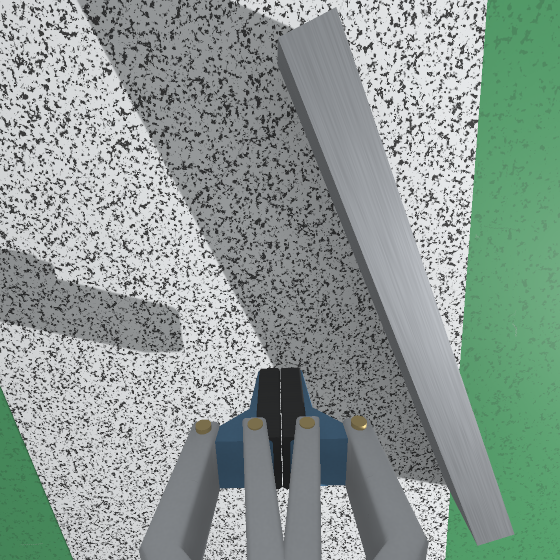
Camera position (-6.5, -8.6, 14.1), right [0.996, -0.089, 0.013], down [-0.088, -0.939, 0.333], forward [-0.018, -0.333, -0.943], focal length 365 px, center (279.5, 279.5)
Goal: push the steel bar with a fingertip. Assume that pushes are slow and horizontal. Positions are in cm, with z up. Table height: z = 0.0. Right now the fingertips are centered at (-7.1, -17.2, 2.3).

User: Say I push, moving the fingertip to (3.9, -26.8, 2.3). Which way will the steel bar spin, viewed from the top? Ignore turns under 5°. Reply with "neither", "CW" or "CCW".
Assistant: CCW

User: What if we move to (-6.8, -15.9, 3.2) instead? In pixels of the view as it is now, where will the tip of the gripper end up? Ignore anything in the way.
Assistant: (286, 372)

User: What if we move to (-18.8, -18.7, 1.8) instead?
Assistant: (4, 436)

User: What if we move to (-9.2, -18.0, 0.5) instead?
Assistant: (233, 383)

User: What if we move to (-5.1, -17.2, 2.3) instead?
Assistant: (332, 386)
